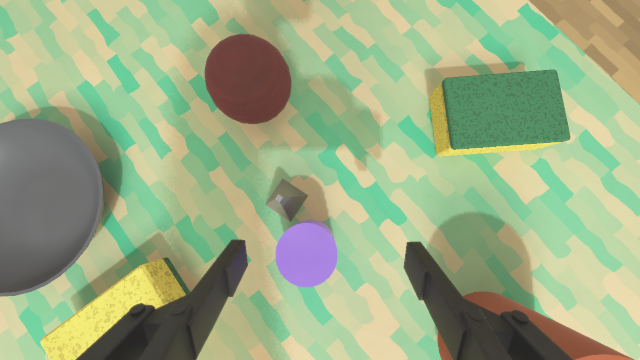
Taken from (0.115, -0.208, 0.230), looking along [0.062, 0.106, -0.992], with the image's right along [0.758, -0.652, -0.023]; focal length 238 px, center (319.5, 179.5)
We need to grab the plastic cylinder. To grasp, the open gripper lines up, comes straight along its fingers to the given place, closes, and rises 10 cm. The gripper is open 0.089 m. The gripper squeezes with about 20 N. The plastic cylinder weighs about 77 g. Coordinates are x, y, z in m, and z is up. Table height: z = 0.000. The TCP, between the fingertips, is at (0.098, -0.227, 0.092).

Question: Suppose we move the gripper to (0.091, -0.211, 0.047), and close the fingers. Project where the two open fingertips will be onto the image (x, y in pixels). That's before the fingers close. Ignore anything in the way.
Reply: (245, 232) and (363, 234)

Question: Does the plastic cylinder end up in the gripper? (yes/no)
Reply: yes
